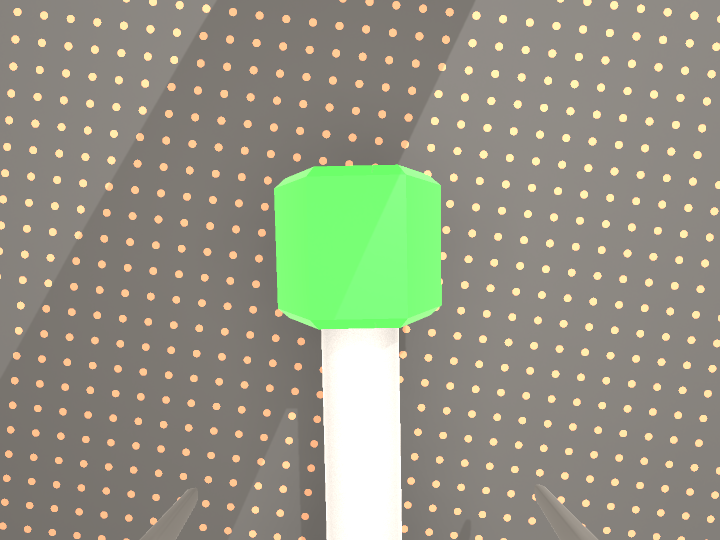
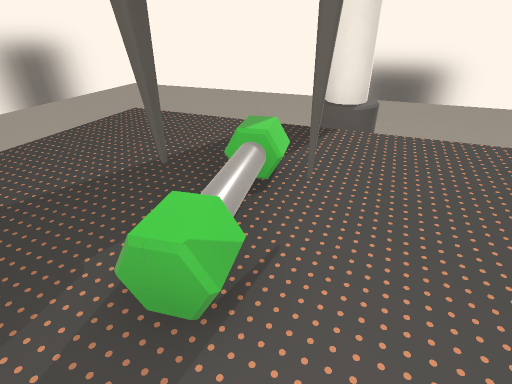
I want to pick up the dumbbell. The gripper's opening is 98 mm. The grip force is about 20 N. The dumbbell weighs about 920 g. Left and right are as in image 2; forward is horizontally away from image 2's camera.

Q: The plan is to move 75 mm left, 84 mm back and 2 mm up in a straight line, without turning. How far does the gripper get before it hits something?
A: About 70 mm
